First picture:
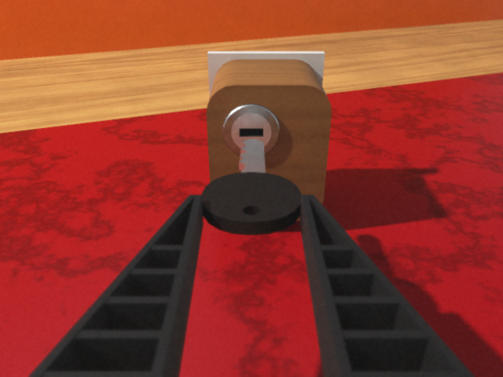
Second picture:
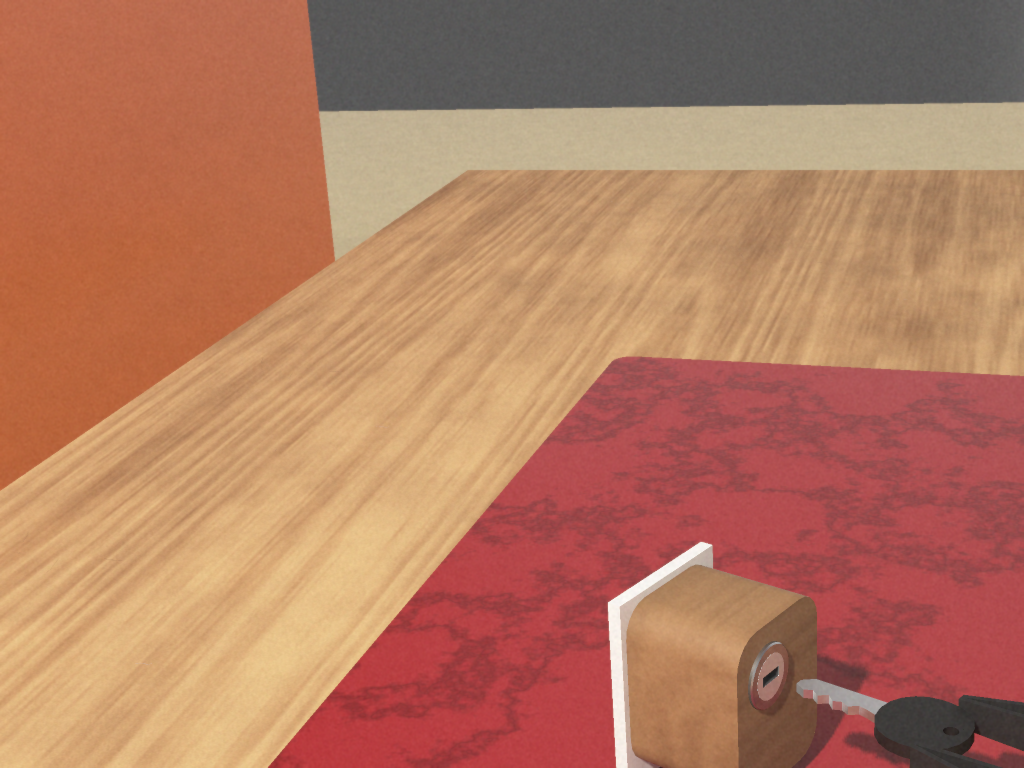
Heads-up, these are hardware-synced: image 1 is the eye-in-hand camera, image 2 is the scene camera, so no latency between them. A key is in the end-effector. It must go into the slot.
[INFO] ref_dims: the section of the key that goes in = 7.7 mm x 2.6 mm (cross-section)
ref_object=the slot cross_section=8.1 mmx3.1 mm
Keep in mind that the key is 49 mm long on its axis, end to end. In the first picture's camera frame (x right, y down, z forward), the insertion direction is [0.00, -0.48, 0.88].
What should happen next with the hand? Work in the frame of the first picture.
It's lined up and straight, so push it straight in.
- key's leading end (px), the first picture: (251, 142)
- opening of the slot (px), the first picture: (251, 132)
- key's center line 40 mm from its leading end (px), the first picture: (251, 207)
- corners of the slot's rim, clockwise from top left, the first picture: (239, 128), (263, 128), (263, 136), (239, 136)
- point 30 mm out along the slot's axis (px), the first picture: (251, 172)
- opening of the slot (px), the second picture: (770, 676)
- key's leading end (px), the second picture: (798, 685)
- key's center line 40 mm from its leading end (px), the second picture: (935, 732)
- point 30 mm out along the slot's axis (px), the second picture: (869, 709)
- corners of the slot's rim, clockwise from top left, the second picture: (762, 678), (778, 665), (778, 675), (762, 687)
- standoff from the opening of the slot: 8.8 mm
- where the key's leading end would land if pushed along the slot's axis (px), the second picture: (770, 676)
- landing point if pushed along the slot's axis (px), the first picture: (251, 132)
